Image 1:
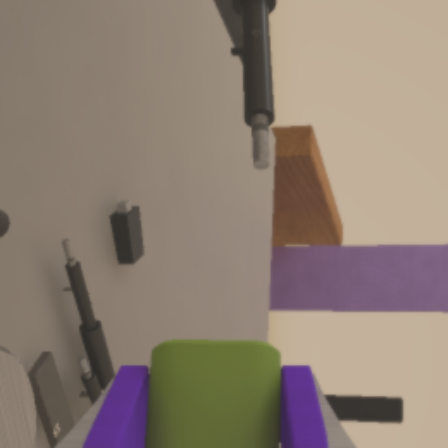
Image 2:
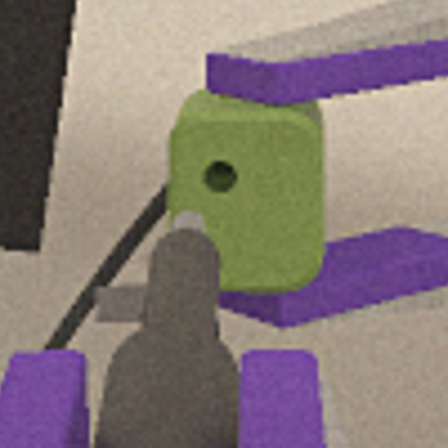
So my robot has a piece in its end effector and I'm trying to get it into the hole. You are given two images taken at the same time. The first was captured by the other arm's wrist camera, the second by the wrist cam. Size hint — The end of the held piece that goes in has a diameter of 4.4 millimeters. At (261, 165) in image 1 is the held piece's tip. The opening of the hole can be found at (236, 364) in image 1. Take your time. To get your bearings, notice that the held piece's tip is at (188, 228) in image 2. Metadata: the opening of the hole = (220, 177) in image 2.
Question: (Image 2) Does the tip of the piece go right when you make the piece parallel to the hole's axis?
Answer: yes
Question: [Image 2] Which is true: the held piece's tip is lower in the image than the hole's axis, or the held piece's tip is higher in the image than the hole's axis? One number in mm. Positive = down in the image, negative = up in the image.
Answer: -4.9
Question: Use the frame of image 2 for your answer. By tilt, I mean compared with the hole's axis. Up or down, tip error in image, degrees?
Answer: Up 3°
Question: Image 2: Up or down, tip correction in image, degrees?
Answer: Down 3°
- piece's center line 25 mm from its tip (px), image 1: (258, 86)
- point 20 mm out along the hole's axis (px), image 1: (239, 286)
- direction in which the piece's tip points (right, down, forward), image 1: [0.02, 0.94, -0.33]
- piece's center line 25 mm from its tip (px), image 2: (182, 290)
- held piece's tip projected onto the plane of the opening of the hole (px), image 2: (210, 145)
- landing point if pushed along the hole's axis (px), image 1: (257, 366)
